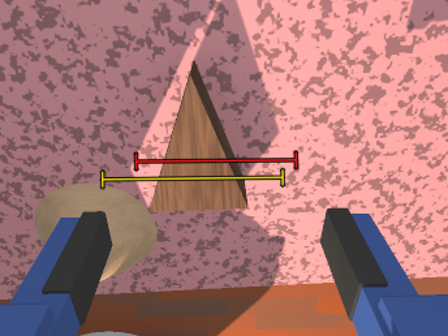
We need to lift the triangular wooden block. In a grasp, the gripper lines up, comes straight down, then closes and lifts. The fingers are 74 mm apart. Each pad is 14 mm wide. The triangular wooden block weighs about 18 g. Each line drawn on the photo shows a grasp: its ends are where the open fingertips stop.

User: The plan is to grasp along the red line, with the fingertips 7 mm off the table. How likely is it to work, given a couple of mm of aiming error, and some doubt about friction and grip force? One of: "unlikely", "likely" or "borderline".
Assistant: likely
